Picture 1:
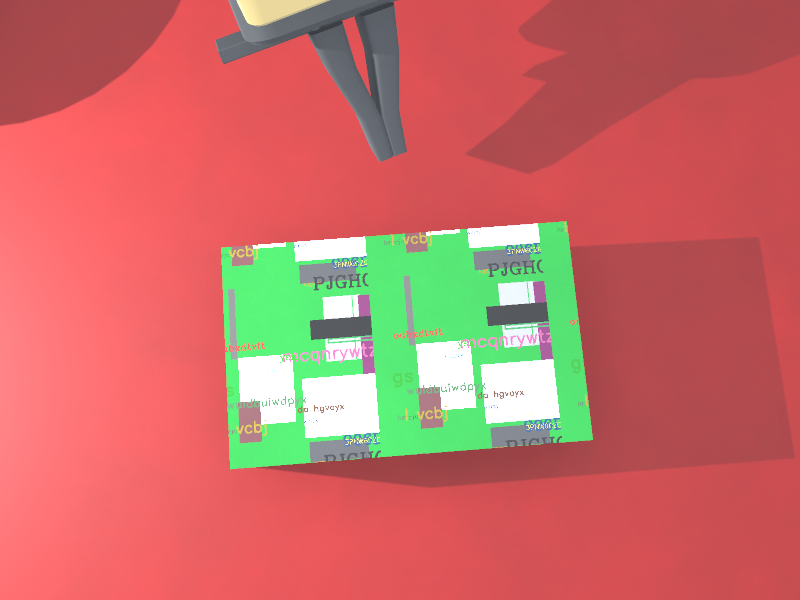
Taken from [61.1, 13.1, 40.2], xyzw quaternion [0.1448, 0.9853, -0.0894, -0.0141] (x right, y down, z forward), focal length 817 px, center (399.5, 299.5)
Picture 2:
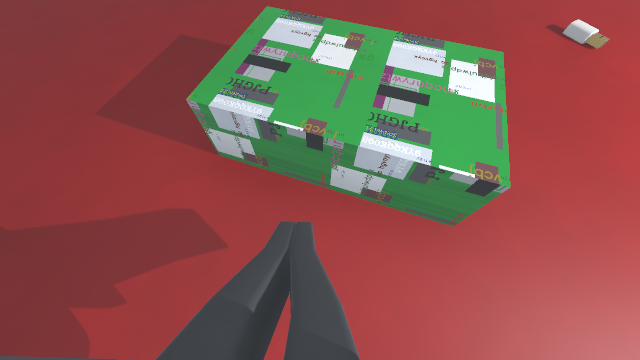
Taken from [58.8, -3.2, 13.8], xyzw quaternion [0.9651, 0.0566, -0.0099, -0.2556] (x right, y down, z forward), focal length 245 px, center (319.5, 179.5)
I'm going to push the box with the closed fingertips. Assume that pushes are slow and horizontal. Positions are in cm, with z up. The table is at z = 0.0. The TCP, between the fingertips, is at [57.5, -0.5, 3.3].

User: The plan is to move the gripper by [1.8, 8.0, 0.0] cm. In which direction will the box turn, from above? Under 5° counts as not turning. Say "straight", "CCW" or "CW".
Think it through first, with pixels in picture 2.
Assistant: The push goes from [295, 242] to [348, 110].
In picture 2, it goes mostly up.
The center of mass is at [352, 107]. Projected to the push's height, it's at [353, 96].
The push's line passes through the center of mass.
Pushing up, through the center of mass, slides it with almost no turn.
Answer: straight
